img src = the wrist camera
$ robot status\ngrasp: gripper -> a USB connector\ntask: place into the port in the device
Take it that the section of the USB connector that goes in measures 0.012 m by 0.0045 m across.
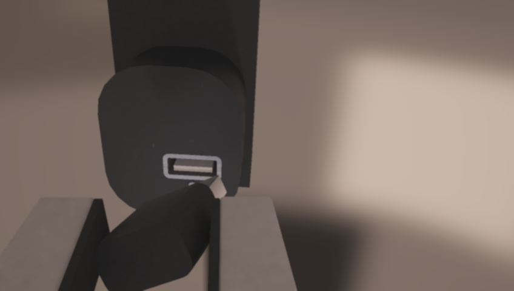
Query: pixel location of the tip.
(199, 192)
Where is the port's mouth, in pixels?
(192, 167)
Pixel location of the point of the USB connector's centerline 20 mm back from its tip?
(165, 231)
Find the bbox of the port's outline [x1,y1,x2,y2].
[167, 157, 217, 177]
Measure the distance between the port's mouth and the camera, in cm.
10.1 cm
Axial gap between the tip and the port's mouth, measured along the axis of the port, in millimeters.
11 mm
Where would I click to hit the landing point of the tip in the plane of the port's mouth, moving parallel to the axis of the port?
(206, 167)
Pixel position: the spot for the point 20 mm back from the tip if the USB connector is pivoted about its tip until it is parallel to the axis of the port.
(182, 253)
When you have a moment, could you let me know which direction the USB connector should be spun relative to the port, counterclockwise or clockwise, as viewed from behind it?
Clockwise
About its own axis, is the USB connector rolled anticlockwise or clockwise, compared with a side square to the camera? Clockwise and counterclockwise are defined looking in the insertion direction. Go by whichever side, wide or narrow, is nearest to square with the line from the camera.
Clockwise
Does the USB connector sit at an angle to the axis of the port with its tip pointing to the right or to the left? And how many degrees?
11° right
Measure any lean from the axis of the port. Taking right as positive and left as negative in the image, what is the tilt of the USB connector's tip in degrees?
11°
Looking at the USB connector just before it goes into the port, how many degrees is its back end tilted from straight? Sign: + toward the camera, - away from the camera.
+10°
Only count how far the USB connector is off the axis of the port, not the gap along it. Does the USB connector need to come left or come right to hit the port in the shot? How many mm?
Left, 3 mm
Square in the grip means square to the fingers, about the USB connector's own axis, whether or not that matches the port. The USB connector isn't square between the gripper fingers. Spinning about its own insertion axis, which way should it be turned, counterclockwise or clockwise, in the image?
clockwise
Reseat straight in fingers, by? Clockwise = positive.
+25°
